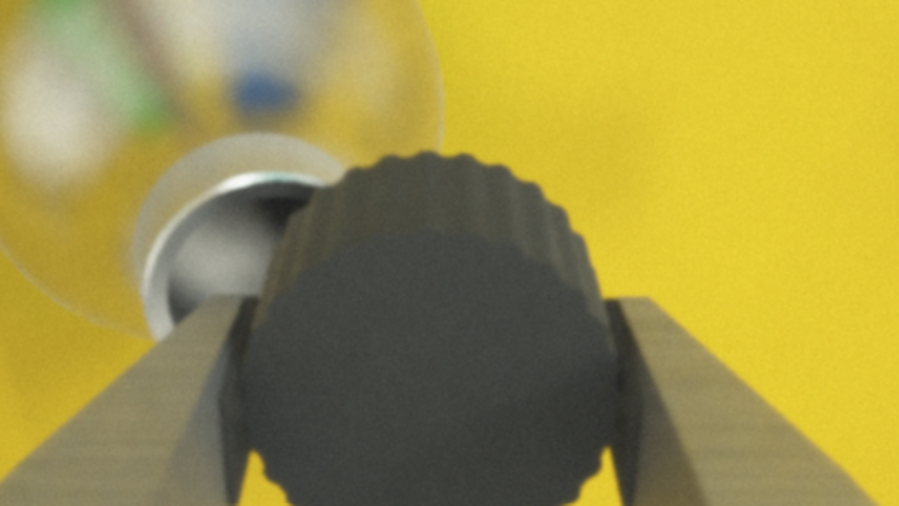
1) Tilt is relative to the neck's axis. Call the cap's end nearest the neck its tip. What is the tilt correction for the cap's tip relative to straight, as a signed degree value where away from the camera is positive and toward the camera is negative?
-9°
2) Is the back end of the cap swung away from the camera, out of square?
No
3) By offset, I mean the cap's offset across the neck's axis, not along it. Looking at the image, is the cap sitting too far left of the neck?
No
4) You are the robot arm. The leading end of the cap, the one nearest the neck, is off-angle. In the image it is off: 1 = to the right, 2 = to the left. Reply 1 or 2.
1
